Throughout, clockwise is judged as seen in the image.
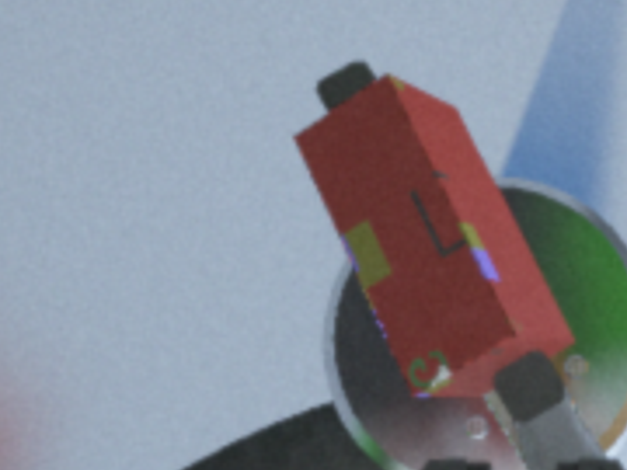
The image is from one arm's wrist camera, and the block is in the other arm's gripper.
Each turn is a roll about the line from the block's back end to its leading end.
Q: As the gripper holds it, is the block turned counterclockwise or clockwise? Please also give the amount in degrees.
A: 4° clockwise
